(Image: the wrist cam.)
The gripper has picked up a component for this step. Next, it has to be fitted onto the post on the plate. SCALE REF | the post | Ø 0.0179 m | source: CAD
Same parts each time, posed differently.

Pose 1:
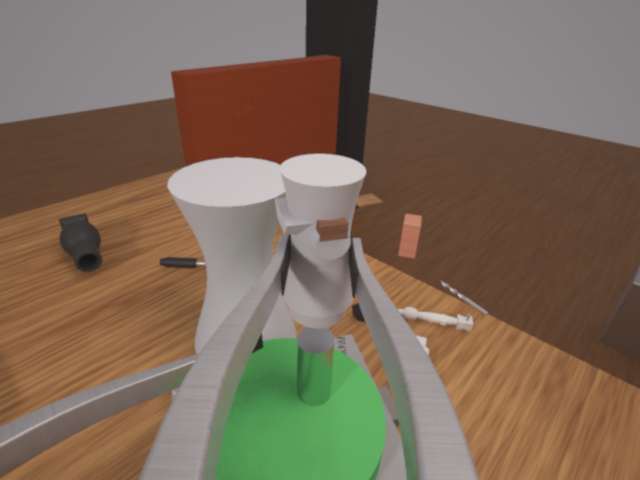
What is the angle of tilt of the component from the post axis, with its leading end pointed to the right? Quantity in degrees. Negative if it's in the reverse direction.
0.0
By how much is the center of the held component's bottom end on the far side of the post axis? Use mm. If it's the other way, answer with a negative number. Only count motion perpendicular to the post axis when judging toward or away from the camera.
-0.3
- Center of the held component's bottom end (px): [317, 308]
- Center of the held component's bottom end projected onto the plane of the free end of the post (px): [316, 339]
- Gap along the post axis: 19.4 mm

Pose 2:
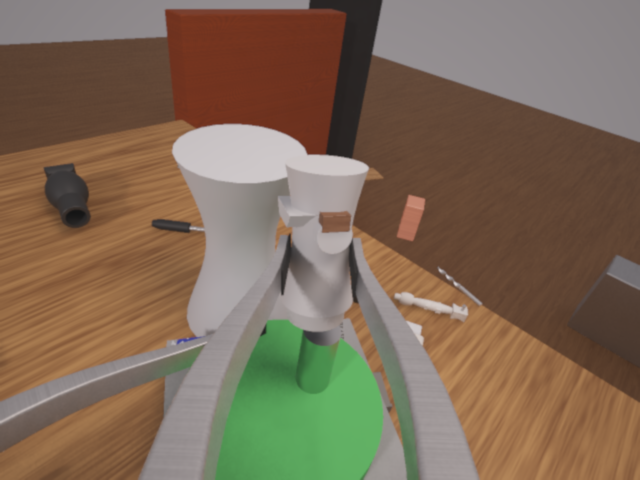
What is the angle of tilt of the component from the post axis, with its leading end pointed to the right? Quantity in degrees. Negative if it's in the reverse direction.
5.0
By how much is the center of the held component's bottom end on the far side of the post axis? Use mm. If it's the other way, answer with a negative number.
-2.3
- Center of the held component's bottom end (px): [315, 314]
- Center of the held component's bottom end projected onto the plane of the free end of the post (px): [311, 332]
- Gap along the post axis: 12.2 mm

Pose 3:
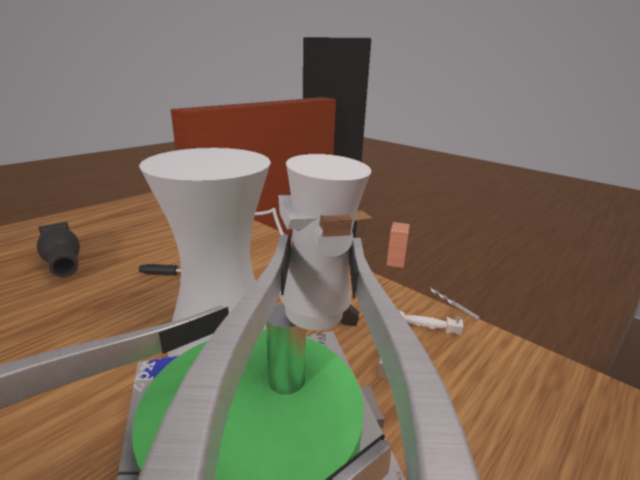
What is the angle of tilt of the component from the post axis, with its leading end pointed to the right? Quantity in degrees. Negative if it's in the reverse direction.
-3.1
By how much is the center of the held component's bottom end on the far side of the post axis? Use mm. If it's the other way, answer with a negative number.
1.0
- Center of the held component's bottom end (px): [313, 311]
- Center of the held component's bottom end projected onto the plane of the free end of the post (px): [313, 313]
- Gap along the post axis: 0.9 mm

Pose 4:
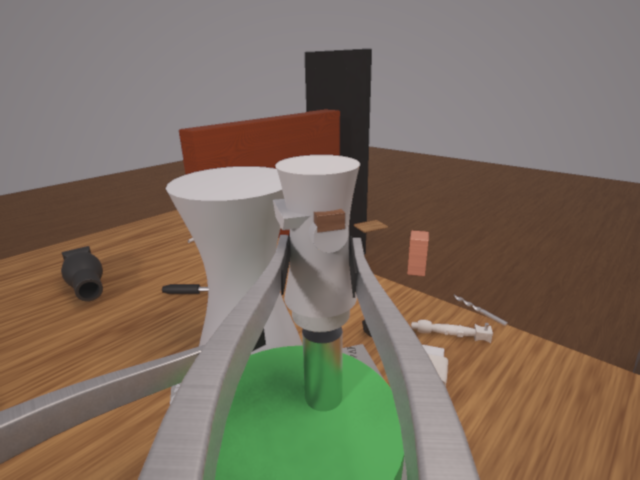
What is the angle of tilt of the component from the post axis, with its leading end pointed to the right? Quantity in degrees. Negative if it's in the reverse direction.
0.0
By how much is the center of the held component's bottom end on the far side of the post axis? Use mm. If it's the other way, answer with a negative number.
3.0
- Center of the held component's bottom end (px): [320, 314]
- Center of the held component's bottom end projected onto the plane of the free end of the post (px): [321, 326]
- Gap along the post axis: 6.5 mm

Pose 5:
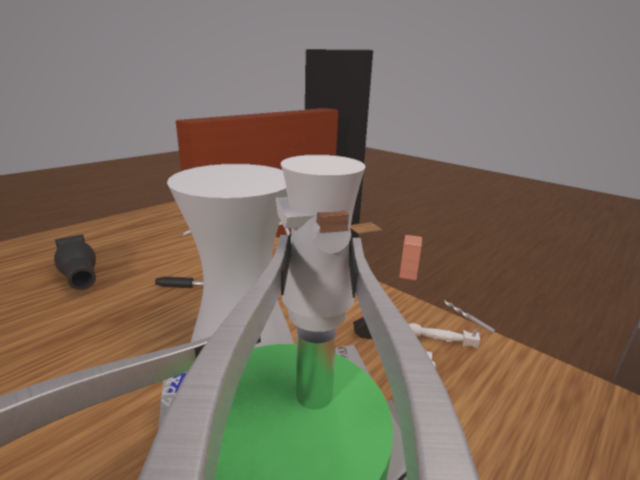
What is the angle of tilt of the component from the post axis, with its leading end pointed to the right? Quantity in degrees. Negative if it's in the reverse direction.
0.0
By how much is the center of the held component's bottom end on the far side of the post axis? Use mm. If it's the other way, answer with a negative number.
0.0
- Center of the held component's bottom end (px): [317, 314]
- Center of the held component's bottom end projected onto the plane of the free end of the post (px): [316, 330]
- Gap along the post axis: 8.8 mm

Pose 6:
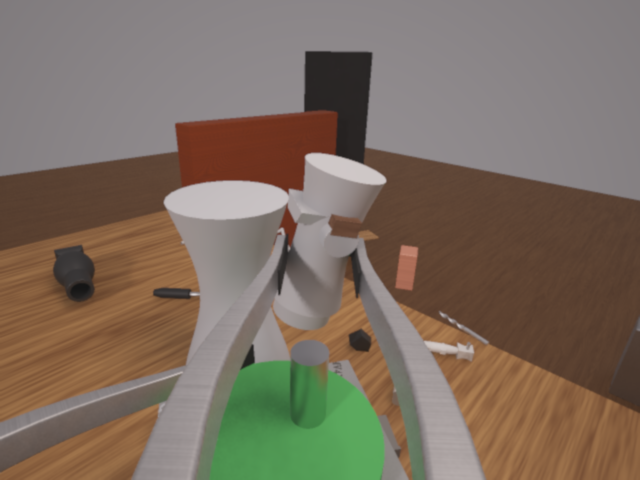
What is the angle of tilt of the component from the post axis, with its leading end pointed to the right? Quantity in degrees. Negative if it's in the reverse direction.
-13.6
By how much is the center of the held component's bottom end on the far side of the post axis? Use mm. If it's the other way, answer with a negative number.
1.8
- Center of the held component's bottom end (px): [301, 311]
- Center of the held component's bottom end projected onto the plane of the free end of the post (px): [300, 349]
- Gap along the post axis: 21.1 mm

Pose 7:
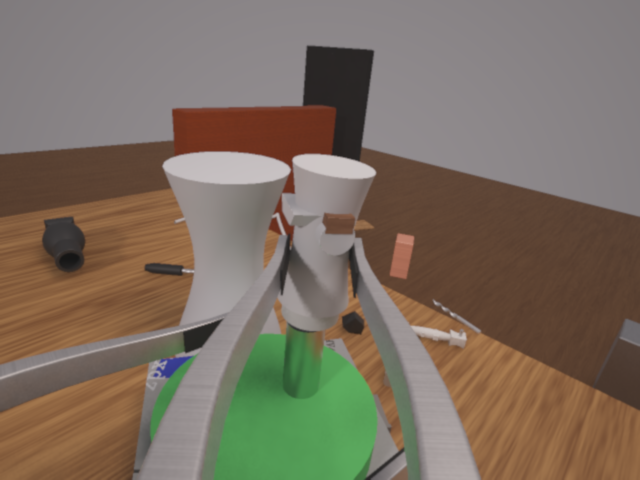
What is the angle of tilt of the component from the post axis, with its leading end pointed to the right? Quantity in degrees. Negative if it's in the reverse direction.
-3.3
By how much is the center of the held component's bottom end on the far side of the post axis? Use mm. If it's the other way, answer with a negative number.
-1.8
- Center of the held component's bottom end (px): [310, 313]
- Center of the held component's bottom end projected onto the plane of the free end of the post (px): [309, 322]
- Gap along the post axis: 5.2 mm

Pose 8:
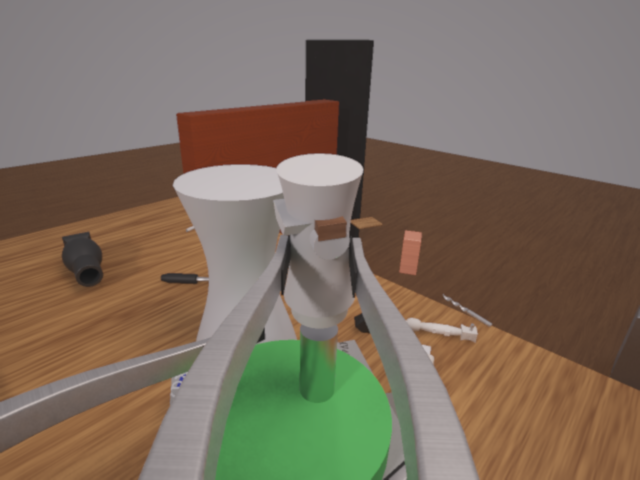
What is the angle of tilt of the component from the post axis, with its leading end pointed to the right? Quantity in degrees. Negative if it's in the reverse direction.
1.4
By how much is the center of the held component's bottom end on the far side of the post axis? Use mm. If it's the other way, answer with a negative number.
-2.8
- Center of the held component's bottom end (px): [319, 308]
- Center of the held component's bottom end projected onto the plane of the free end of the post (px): [318, 332]
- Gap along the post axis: 13.2 mm
